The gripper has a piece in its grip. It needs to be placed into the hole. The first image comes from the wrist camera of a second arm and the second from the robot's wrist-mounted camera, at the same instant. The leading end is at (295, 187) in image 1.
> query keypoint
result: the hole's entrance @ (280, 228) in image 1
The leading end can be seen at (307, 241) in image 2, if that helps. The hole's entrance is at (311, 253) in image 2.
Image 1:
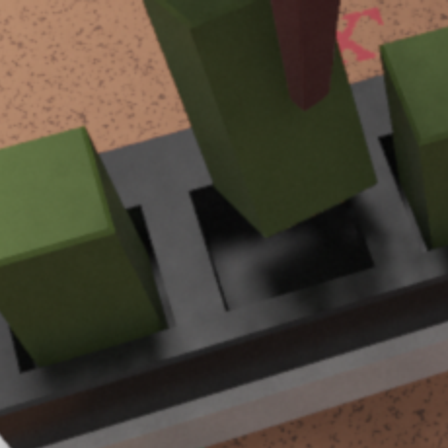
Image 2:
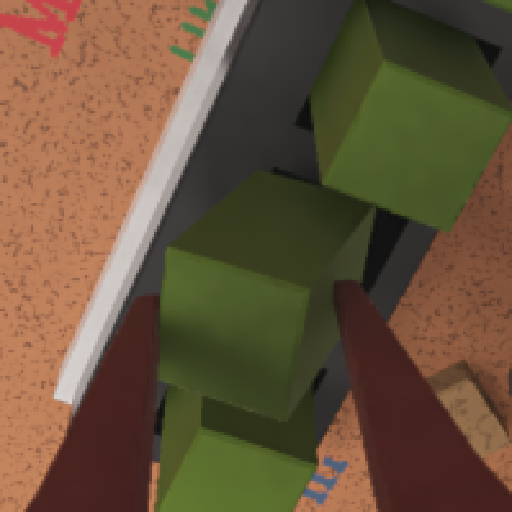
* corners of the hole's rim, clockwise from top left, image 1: (187, 190), (332, 149), (375, 267), (225, 312)
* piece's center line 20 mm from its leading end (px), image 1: (261, 85)
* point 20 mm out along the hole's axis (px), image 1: (258, 157)
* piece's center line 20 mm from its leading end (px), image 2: (269, 285)
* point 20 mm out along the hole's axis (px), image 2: (318, 314)
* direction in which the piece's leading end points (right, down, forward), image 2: [0.31, -0.26, 0.91]
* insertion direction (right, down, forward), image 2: [-0.04, -0.40, 0.91]
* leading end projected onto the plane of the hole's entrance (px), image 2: (305, 226)
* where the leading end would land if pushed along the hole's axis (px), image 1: (301, 206)

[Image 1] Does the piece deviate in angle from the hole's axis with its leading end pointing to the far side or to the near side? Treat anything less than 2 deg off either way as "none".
near side

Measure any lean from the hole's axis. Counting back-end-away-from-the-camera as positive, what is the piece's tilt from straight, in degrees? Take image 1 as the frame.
22 degrees

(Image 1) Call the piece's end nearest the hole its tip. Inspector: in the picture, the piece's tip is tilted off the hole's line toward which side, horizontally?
Right

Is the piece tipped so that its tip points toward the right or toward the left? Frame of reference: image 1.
Its tip points toward the right.

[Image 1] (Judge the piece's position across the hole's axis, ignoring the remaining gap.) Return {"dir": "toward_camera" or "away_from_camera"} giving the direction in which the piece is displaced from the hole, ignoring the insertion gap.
{"dir": "away_from_camera"}

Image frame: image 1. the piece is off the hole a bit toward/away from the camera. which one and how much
away, 3.5 mm

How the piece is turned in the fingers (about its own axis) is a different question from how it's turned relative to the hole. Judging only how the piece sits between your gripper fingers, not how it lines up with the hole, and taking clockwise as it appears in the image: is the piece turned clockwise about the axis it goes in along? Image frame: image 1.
Yes

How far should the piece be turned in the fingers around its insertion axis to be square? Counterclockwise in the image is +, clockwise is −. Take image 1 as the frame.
13°

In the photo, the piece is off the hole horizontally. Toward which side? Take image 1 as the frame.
The right side

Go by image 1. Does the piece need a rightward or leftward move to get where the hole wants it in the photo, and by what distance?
Leftward, 4.6 mm

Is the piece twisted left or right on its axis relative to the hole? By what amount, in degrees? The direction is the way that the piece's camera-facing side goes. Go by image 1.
right, 16 deg

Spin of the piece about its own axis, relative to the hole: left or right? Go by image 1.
right

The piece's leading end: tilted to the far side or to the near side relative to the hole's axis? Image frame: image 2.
far side

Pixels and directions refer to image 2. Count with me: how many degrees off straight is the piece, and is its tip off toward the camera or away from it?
10 degrees, away from the camera.

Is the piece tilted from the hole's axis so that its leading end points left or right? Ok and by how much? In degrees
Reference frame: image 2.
right, 20 deg
